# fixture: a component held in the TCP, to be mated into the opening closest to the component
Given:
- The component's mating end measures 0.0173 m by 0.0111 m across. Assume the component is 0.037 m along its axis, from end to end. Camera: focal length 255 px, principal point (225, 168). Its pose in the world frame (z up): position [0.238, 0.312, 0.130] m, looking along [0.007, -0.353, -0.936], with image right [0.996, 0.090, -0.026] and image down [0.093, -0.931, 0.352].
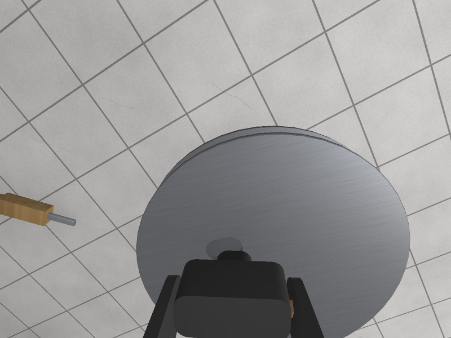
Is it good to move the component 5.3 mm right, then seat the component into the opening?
No. That move goes the wrong way. Swing the component's rear end 2° right and 9° farther from the camera, pivoting on its leading end. Roll it 14° counterclockwise, as seen from its rear end. Move the component 5.3 mm left. Then guide it straight in.
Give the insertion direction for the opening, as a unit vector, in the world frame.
[0.00, 0.00, -1.00]
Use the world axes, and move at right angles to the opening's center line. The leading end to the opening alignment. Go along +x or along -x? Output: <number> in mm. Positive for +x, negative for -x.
-5.2
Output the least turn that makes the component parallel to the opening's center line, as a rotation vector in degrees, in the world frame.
[8, 3, 0]
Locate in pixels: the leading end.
(234, 260)
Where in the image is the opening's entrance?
(224, 249)
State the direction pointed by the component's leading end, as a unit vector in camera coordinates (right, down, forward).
[0.06, -0.21, 0.98]
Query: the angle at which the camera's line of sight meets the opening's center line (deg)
38°
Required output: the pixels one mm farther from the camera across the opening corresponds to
1.6
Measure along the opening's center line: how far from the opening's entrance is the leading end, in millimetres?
9.0 mm
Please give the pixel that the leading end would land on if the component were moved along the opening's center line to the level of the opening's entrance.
(234, 248)
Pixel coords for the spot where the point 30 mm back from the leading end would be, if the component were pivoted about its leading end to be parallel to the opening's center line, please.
(234, 313)
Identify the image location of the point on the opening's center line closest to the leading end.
(223, 260)
